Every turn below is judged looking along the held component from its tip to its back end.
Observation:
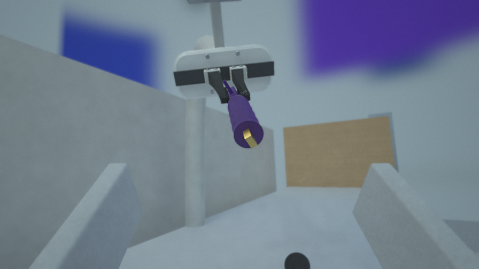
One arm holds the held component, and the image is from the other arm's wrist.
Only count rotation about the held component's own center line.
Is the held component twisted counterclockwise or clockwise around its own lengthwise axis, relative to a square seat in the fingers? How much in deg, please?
27 degrees counterclockwise
